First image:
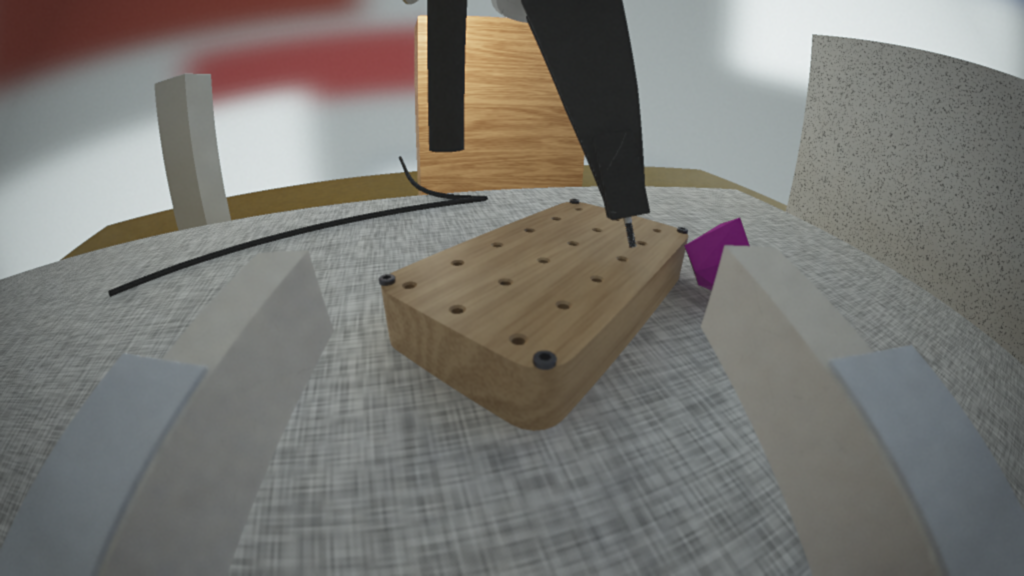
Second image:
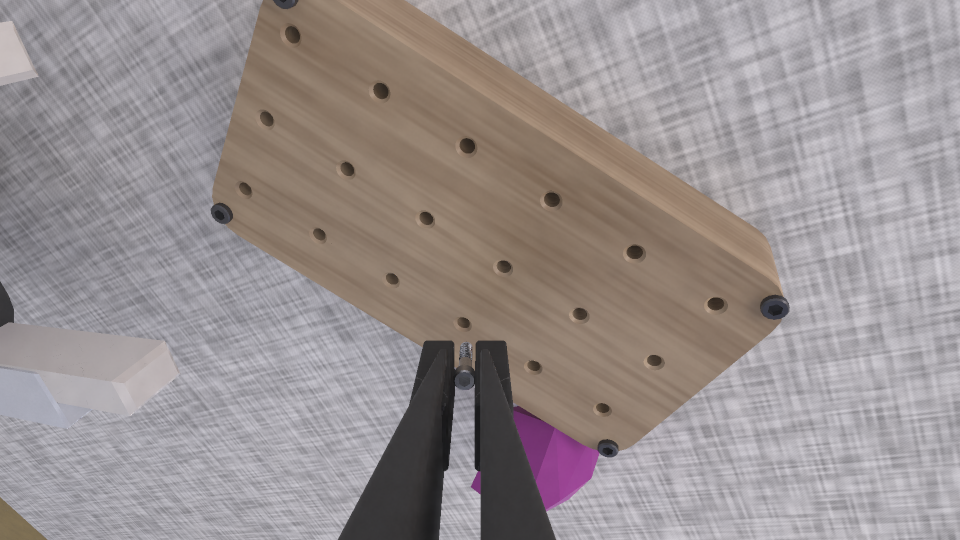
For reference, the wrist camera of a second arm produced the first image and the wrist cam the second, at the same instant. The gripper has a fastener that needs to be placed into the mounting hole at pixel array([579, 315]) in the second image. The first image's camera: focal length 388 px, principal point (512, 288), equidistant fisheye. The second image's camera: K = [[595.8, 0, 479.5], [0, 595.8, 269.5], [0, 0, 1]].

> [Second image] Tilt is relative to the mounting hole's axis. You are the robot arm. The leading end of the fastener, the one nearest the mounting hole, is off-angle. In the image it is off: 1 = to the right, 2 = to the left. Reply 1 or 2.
2
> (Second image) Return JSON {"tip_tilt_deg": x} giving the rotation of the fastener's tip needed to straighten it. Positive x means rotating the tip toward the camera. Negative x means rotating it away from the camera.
{"tip_tilt_deg": 21}
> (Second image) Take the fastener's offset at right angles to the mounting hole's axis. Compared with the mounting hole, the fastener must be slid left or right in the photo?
Right
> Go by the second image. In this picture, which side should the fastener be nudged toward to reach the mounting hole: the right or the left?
It should be nudged toward the right.
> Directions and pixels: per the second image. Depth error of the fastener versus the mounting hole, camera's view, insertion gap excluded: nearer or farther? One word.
farther
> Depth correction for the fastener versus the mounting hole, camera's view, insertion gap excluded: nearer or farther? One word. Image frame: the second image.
nearer
